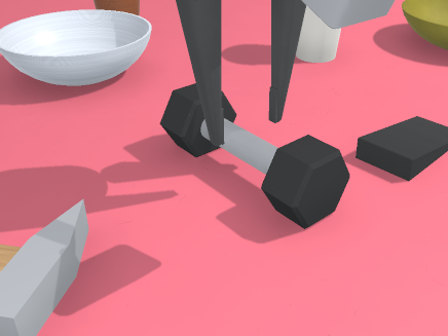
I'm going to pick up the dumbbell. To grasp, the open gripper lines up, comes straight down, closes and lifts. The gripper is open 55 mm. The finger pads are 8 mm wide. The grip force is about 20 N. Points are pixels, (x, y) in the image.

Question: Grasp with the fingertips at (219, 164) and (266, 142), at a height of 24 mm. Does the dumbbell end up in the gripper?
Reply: Yes.
